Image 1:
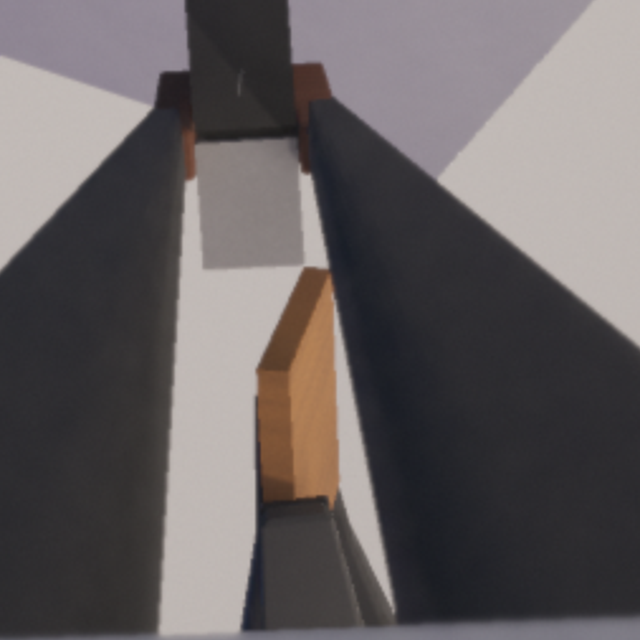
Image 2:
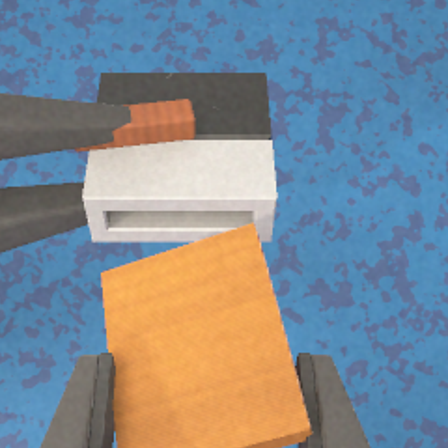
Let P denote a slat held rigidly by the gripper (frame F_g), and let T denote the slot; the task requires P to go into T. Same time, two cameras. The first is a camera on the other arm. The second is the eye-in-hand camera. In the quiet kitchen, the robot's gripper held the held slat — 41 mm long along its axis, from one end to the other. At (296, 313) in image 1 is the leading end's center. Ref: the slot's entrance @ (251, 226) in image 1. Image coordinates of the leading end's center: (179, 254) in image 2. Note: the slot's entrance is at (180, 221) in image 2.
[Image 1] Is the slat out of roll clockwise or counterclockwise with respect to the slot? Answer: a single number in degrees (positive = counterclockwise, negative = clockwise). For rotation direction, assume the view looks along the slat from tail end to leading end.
17

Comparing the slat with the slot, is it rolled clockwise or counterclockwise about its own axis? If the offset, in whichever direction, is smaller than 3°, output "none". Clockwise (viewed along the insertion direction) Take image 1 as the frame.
counterclockwise

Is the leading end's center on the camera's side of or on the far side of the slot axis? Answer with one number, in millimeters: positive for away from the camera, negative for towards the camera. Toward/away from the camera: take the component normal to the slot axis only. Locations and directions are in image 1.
0.4

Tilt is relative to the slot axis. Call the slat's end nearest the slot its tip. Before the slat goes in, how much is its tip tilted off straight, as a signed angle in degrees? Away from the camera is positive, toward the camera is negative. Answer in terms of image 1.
-9°

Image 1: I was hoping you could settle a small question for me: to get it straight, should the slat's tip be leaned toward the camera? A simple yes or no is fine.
No

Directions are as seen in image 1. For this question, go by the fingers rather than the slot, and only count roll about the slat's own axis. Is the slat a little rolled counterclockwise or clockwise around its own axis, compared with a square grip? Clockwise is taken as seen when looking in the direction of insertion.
counterclockwise

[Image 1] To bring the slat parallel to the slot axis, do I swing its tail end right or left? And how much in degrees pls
right, 1°

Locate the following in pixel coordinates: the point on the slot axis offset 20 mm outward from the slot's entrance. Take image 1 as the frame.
(259, 354)

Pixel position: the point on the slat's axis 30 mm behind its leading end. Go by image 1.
(304, 483)

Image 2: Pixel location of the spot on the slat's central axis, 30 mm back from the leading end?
(205, 396)

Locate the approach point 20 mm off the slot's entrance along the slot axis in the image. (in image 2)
(178, 298)

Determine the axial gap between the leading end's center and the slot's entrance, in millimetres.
14.1 mm

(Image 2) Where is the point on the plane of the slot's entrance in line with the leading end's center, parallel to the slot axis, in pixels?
(181, 200)

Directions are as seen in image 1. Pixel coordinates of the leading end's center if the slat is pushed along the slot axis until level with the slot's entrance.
(291, 223)

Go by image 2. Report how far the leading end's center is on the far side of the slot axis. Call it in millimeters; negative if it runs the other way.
-6.1

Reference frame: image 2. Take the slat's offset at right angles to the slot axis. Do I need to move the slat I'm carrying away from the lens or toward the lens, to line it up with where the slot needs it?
I need to move it away from the lens.

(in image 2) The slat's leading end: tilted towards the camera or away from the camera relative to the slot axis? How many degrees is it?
0°
